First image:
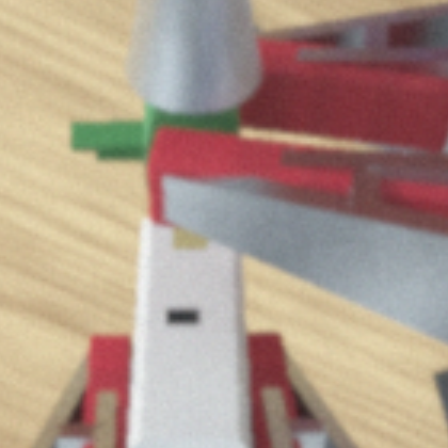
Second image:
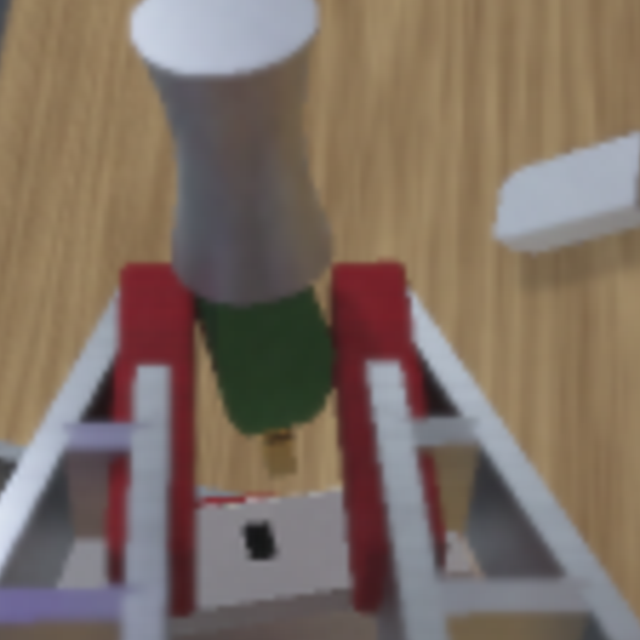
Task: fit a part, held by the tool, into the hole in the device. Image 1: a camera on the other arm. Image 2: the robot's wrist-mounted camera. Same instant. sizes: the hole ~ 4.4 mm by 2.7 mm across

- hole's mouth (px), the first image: [183, 316]
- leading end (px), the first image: [190, 241]
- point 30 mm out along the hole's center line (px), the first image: [185, 115]
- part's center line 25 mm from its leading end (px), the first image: [193, 62]
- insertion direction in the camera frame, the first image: [-0.02, 0.60, 0.80]
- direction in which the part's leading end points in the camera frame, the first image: [-0.01, 0.51, 0.86]
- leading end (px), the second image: [278, 459]
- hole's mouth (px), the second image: [260, 540]
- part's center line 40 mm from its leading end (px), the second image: [231, 76]
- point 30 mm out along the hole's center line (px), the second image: [265, 300]
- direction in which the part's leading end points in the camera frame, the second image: [0.08, 0.71, 0.70]
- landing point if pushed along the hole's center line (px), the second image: [275, 545]
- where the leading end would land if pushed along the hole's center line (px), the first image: [189, 309]
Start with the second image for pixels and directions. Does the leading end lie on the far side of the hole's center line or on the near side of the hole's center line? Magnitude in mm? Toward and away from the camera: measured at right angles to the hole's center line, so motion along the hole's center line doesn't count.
0 mm
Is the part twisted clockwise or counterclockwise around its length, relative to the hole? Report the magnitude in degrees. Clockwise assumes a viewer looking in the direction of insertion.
Unclear from this view: somewhere between 3.0 degrees clockwise and 28.0 degrees counterclockwise. A closer look or another angle would help.
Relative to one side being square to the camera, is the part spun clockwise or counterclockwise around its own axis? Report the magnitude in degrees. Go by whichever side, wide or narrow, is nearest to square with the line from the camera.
Unclear from this view: somewhere between 2.0 degrees counterclockwise and 40.0 degrees counterclockwise. I'd look again from closer, or from another side.
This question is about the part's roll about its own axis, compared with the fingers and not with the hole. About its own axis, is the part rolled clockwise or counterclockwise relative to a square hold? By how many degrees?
Unclear from this view: somewhere between 2.0 degrees counterclockwise and 32.0 degrees counterclockwise. A closer look or another angle would help.
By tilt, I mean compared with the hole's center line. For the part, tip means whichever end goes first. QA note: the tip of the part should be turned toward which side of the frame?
Left
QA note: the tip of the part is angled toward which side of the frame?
Right
